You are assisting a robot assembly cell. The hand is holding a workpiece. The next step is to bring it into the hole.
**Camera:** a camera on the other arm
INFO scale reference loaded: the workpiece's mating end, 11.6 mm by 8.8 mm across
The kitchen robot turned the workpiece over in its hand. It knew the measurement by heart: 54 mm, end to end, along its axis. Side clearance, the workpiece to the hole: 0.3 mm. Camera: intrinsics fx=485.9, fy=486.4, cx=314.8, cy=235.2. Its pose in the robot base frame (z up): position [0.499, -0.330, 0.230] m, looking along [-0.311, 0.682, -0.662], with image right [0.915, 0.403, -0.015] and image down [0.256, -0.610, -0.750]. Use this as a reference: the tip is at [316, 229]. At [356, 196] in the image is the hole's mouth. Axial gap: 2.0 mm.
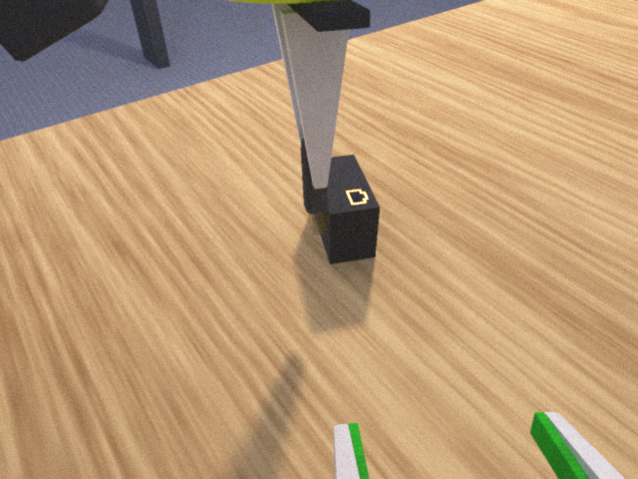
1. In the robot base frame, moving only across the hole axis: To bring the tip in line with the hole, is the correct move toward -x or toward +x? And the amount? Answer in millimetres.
+x, 9 mm
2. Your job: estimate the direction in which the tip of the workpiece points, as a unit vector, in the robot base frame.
[0.08, -0.12, -0.99]
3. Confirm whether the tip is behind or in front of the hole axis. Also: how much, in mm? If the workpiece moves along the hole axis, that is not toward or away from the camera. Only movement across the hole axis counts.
In front, 35 mm
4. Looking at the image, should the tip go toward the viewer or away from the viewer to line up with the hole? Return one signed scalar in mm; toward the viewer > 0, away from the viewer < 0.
-35
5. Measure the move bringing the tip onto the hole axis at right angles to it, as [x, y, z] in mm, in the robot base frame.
[9.4, 41.2, 0.0]
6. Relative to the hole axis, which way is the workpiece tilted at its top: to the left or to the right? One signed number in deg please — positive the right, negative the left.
-2
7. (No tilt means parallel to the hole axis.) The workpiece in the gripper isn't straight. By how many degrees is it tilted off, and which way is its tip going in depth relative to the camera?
8°, tip toward the camera
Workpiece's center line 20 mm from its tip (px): [315, 199]
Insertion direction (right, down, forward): [0.01, 0.75, 0.66]
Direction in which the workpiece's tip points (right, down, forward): [0.04, 0.84, 0.55]
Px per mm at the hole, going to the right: 1.6
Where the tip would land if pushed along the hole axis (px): [316, 232]
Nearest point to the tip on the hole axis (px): [356, 194]
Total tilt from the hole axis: 8°
